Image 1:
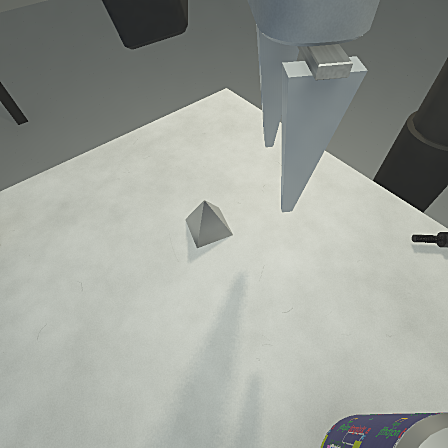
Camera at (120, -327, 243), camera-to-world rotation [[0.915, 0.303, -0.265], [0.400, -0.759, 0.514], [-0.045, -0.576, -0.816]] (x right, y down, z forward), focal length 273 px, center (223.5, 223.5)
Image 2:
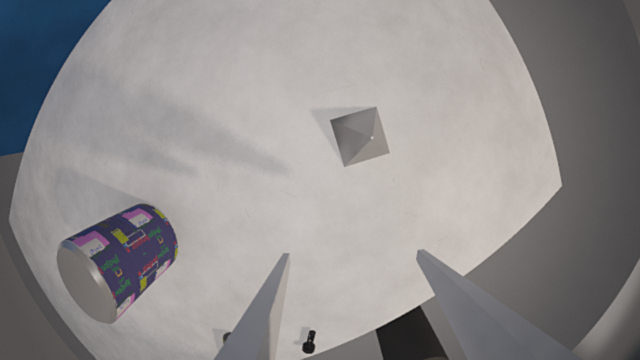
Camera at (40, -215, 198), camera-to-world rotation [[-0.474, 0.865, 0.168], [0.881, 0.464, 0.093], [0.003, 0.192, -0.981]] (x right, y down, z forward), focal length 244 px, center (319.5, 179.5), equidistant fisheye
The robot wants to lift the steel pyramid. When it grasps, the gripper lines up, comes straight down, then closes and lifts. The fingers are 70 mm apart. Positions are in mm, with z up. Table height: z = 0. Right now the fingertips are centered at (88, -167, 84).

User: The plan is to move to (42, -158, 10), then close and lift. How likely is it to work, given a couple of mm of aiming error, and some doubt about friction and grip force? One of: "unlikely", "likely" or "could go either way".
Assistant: unlikely

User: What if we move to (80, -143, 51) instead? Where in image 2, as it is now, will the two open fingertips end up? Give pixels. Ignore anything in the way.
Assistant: (333, 239) and (430, 235)

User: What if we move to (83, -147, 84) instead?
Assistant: (328, 265) and (446, 258)

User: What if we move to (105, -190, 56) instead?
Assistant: (252, 241) and (359, 242)

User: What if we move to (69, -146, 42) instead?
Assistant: (337, 219) and (431, 216)
